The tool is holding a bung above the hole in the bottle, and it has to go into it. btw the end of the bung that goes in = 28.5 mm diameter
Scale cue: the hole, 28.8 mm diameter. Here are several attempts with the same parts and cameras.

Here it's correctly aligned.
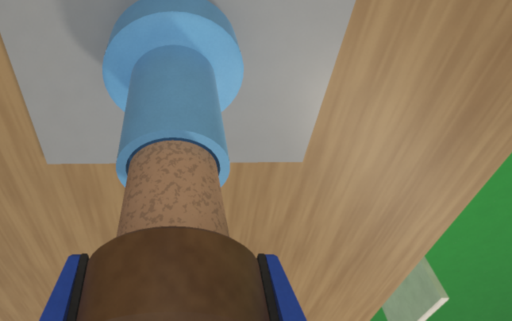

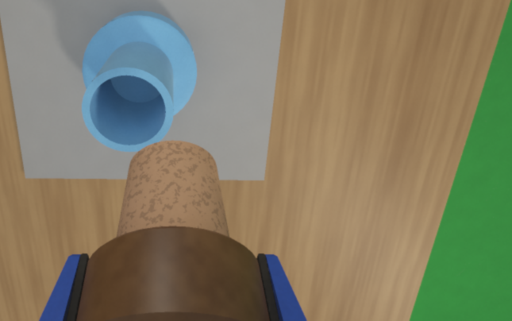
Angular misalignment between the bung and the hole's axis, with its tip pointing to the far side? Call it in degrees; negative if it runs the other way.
-18

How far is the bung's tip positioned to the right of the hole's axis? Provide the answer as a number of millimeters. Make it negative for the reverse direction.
18.0
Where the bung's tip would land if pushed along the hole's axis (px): (172, 128)

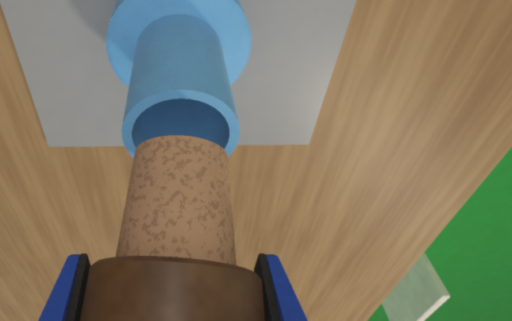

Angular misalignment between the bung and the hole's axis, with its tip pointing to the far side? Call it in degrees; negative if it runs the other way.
-17

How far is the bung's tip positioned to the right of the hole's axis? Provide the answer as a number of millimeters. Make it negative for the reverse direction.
0.0
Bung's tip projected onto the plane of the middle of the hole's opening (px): (180, 143)
